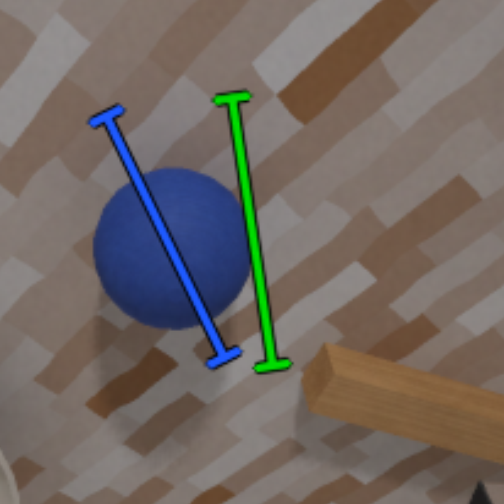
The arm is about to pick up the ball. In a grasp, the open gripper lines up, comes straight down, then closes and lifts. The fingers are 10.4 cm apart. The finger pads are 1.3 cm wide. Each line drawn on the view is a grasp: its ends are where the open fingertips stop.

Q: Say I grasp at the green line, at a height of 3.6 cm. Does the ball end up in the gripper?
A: No
